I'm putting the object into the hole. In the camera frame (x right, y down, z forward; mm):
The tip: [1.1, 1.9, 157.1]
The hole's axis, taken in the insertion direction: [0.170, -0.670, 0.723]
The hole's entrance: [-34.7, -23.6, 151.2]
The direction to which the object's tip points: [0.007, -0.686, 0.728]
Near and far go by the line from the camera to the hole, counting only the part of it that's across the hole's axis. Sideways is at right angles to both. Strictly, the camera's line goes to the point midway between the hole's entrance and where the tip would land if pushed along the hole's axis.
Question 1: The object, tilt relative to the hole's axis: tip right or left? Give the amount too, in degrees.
Left, 9 degrees
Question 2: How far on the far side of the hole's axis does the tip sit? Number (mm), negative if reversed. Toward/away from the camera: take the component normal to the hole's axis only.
7.8
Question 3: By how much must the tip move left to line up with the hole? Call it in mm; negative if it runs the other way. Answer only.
43.2
